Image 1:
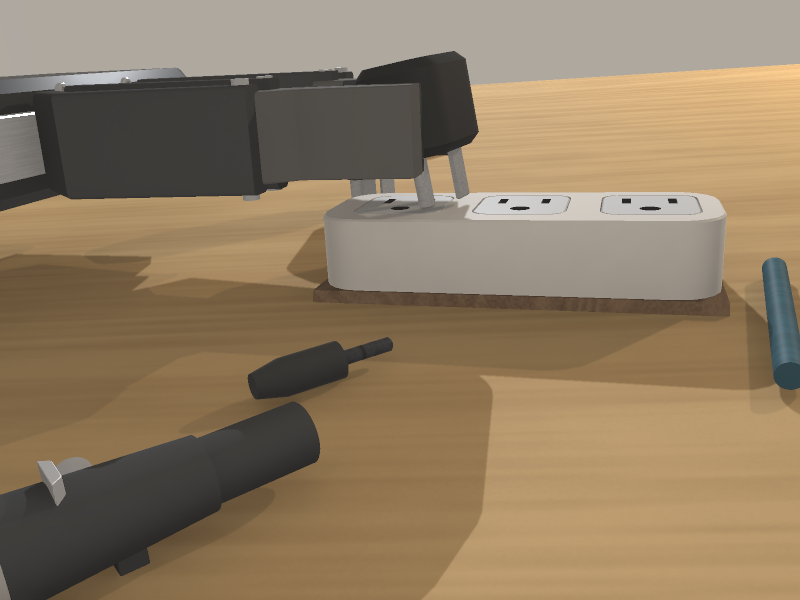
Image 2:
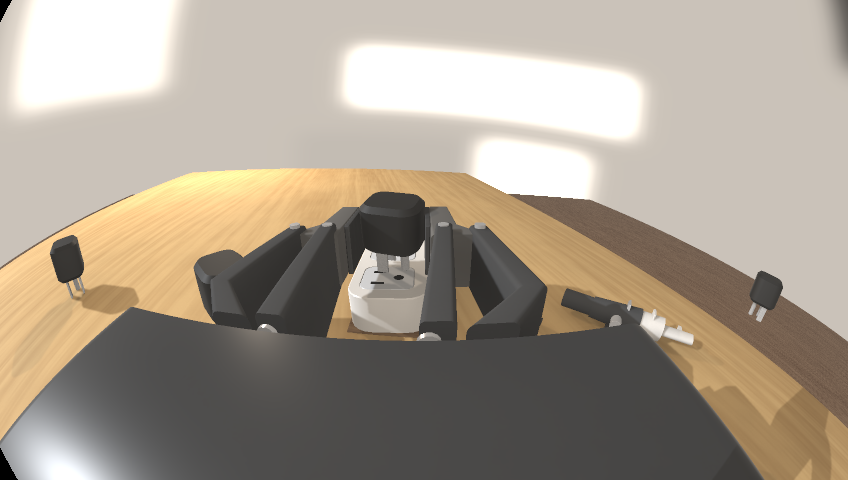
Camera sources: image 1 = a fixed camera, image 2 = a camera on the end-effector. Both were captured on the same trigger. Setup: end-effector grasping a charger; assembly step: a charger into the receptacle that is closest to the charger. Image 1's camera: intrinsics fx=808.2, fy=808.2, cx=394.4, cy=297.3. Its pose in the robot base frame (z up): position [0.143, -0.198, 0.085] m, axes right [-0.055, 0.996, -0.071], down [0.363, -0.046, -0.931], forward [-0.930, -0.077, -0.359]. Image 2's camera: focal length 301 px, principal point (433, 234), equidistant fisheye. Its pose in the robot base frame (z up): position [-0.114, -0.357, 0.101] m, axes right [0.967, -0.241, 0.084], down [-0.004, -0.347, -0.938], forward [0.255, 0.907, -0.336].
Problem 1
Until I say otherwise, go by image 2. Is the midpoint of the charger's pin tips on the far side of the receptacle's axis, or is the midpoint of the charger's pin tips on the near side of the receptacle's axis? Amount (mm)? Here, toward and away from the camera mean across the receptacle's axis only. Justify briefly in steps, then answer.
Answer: Image 2: tip at (395, 267), receptacle at (388, 277)
Image 1: tip at (436, 202), receptacle at (405, 204)
Let g be the gap along the axis, d the offset away from image 2's camera, and s the offset to the right in image 2
s ≈ 4.5 mm
In image 2 it looks 5.7 mm out along the axis: 0.88 g + 0.47 d - 0.01 s = 5.7
In image 1 it looks 9.5 mm across the axis (right is positive): 0.99 d - 0.15 s = 9.5
Solving: g = 1.0 mm, d = 10.3 mm
=> 10.3 mm to the far side
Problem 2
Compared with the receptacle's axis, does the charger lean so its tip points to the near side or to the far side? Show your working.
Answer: Tip at (395, 267)
30 mm back along its center line: (393, 220)
If it were straight, that would be at (393, 216)
The difference has a component of 2.6 px to the near side
At about 0.54 px/mm, that's 2.6 / 0.54 = 4.8 mm
Its rear end leans asin(4.8 / 30) = 9° that way, so its tip points to the far side
=> Far side
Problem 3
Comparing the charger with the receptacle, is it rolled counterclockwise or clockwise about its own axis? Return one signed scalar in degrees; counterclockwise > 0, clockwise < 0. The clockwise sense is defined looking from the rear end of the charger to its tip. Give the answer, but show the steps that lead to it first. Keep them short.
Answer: Across its tip, its midline runs from (382, 264) to (409, 269)
Matched to the receptacle, that would run from (381, 266) to (409, 267)
So it's rolled about 15° clockwise
=> -15
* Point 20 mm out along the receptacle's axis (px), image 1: (402, 138)
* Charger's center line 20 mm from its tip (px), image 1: (423, 136)
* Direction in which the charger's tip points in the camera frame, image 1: [0.21, 0.95, 0.25]
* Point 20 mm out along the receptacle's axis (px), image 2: (386, 243)
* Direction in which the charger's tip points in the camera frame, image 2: [-0.02, 0.87, 0.49]
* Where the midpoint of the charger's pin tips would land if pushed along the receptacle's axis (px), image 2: (395, 268)
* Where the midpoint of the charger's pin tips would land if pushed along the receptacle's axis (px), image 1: (437, 206)
